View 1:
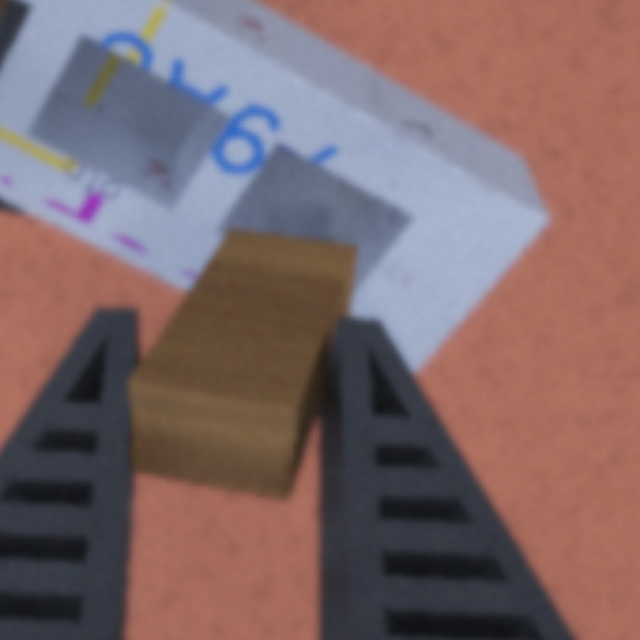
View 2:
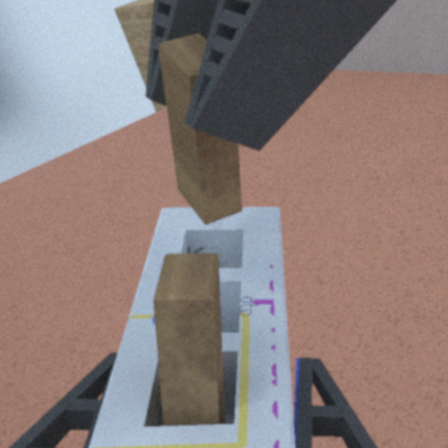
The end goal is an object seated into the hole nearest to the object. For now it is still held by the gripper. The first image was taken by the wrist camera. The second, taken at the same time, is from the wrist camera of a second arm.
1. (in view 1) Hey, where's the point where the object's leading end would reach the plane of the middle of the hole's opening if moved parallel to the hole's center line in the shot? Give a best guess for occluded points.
(287, 212)
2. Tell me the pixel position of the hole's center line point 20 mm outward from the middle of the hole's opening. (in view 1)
(323, 318)
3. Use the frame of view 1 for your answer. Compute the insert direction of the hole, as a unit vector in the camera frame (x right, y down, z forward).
[0.04, -0.56, 0.83]
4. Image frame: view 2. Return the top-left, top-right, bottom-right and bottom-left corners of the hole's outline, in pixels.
(185, 230), (243, 229), (241, 267), (177, 268)
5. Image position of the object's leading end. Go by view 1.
(291, 271)
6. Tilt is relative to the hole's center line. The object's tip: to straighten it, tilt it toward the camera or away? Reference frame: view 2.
Toward, by 16°.
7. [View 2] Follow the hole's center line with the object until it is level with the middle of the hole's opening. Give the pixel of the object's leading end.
(212, 255)
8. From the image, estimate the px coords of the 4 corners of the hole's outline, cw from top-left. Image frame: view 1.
(277, 141), (415, 217), (347, 302), (213, 232)
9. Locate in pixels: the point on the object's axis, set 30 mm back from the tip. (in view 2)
(198, 87)
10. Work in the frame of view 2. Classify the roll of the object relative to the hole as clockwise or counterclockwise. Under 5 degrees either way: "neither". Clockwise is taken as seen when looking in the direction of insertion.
counterclockwise
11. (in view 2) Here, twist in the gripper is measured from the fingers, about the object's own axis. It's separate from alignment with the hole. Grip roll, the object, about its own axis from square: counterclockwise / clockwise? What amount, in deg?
0 degrees
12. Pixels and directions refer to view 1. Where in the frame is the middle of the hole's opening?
(313, 225)
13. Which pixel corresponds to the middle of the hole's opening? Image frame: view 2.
(212, 248)
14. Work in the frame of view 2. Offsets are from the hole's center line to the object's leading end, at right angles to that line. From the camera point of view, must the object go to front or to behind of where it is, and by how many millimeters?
To behind, 3.7 mm
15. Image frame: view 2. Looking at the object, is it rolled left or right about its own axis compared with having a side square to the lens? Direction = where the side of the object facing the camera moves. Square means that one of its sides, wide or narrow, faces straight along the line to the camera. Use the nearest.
right
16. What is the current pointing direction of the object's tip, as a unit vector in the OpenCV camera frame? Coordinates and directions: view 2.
[-0.02, 0.76, 0.65]
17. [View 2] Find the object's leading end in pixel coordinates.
(209, 202)
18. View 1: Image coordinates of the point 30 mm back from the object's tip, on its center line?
(229, 400)
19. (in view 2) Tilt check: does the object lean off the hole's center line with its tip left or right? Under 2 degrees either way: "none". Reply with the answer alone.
right
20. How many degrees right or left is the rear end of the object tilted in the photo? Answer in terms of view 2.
2° left.
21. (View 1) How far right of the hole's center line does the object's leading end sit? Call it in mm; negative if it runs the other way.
-3.0
